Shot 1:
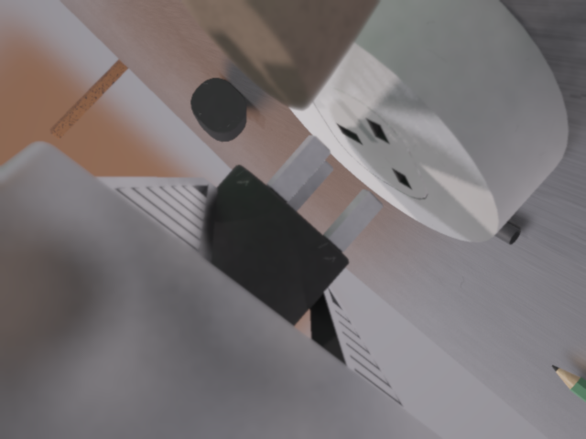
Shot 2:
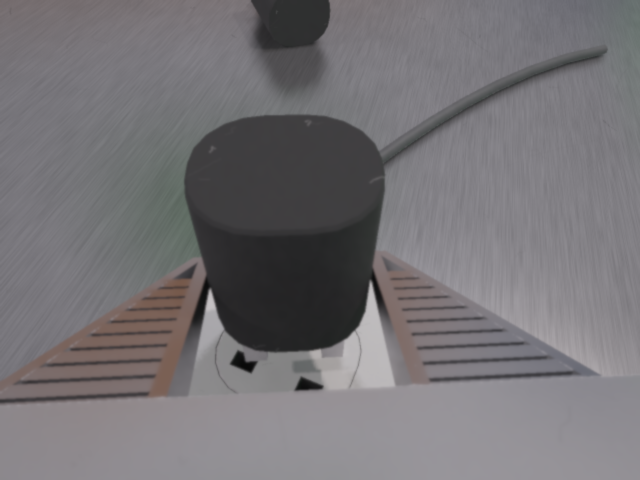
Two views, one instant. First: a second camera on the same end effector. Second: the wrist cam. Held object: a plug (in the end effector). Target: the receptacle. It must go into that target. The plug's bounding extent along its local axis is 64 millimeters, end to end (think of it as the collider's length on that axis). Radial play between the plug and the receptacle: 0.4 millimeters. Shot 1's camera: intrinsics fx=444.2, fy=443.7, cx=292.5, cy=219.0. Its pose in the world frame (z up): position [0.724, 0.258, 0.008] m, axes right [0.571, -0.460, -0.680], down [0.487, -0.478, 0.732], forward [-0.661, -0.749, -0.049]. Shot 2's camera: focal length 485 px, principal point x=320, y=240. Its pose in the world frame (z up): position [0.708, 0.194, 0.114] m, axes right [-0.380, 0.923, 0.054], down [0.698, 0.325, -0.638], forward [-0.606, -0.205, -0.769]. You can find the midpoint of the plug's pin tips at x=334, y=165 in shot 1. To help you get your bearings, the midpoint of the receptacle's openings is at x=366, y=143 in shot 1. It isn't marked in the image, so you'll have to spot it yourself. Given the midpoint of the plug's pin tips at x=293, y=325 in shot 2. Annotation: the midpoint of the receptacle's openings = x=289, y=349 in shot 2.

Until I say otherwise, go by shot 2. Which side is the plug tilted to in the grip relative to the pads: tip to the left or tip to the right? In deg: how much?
0°
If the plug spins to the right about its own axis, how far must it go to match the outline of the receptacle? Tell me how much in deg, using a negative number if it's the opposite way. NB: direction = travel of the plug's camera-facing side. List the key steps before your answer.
Across its tip, its midline runs from x=247, y=327 to x=339, y=323
Matched to the receptacle, that would run from x=252, y=310 to x=336, y=341
So it's rolled about 26° to the right
Answer: -26
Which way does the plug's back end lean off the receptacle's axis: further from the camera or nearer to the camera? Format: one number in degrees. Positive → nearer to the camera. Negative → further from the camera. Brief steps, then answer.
Tip at x=293, y=325
50 mm back along its center line: x=287, y=213
If it were straight, that would be at x=296, y=216
The difference has a component of 2.7 px further from the camera
At about 3.21 px/mm, that's 2.7 / 3.21 = 0.8 mm
Its back end leans asin(0.8 / 50) = 1° that way, so its tip points nearer to the camera
Answer: -1
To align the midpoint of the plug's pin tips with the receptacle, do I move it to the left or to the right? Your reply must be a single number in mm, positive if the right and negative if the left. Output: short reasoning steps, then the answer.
Tip at x=293, y=325, receptacle at x=289, y=349
Gap along the axis ≈ 10.5 mm
Pushed straight in, it lands at x=293, y=341
Its miss has a component of 4.2 px to the right
Scale that way ≈ 3.1 px/mm
Offset = 4.2 / 3.1 = 1.4 mm
Answer: -1.4
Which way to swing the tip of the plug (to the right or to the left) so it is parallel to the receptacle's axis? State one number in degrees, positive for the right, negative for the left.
-2
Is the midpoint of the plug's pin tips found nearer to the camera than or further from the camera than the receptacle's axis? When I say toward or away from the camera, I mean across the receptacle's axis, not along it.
Further
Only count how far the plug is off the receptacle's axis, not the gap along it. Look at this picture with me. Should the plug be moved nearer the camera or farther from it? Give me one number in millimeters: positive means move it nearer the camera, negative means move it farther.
+2.7 mm
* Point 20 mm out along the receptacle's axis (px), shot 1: x=319, y=194
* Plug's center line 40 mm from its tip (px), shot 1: x=242, y=270
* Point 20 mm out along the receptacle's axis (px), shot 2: x=289, y=317
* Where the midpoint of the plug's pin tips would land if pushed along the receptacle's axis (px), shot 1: x=359, y=139
